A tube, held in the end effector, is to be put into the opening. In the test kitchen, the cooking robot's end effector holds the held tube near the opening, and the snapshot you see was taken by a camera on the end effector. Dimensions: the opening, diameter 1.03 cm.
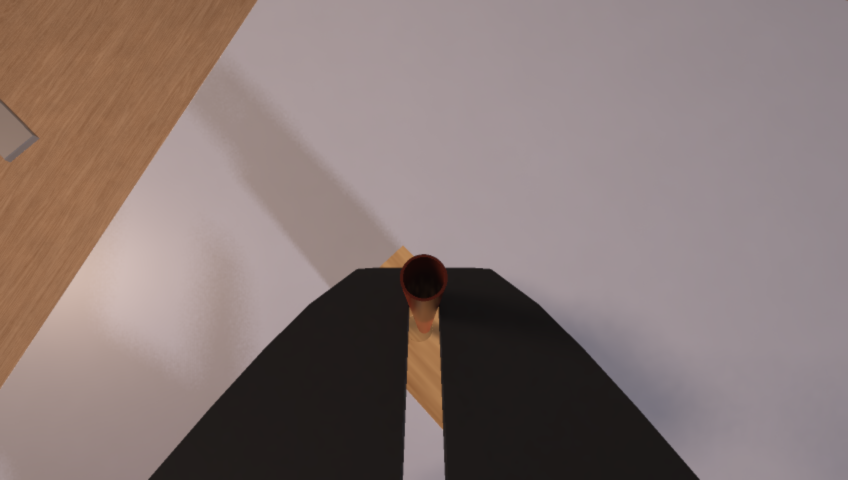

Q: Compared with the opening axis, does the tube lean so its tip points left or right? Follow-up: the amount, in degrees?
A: 0.1° right
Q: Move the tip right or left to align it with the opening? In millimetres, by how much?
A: 1.9 mm left
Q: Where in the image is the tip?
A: (424, 327)
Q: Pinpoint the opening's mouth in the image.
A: (418, 327)
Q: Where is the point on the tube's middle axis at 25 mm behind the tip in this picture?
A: (424, 323)
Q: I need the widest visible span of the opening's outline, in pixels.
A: 29
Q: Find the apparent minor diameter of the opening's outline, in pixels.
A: 28
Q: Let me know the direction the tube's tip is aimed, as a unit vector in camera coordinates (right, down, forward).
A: [0.00, 0.24, 0.97]
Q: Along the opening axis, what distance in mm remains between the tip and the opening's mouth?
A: Can't tell exactly from nearly end-on: roughly 0 to 13 mm. A side view would settle it.
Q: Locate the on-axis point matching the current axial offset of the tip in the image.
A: (418, 327)
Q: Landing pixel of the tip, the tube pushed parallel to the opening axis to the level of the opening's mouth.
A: (424, 327)
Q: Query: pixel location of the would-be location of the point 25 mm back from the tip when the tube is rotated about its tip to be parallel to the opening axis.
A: (424, 323)
